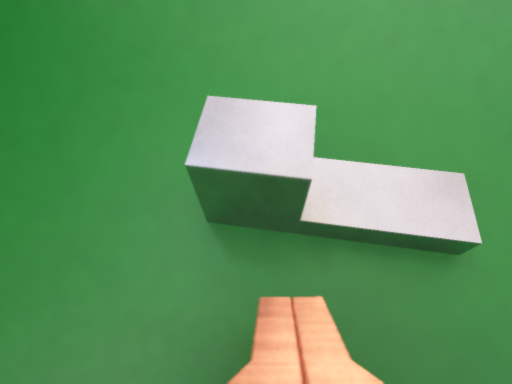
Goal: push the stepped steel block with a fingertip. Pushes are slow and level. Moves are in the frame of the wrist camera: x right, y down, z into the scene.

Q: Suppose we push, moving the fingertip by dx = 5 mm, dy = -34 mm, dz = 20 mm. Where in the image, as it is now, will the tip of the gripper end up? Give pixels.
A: (299, 201)

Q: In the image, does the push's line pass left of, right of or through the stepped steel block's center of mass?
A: Through it

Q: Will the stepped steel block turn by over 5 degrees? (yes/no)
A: no
